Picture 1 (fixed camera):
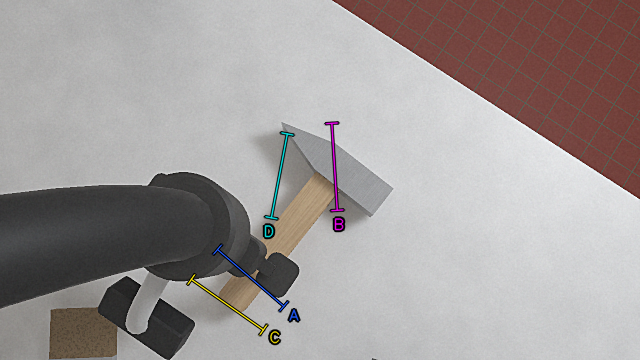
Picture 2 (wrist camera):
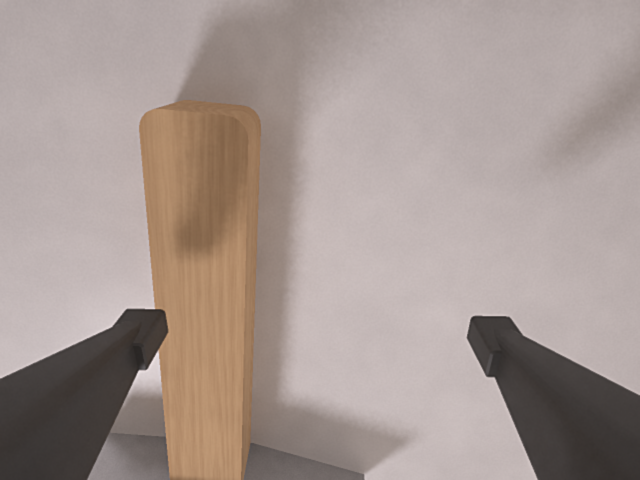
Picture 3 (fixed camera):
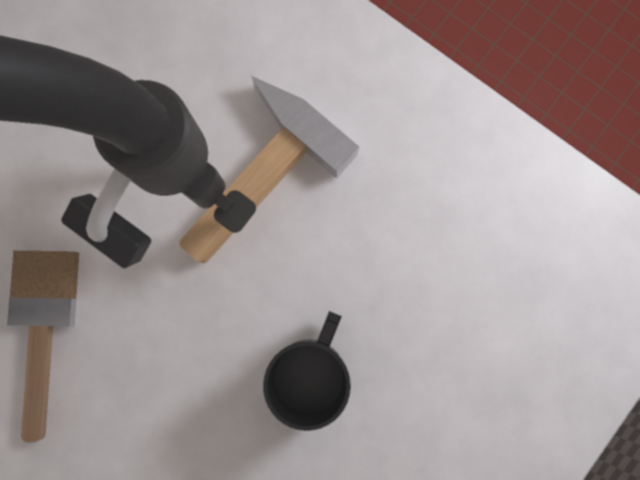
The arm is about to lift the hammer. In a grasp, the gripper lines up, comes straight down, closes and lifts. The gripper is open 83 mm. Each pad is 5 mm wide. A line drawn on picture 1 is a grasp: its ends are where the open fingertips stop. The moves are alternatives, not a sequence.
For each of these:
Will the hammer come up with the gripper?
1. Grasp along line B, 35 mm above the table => No.
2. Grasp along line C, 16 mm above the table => No.
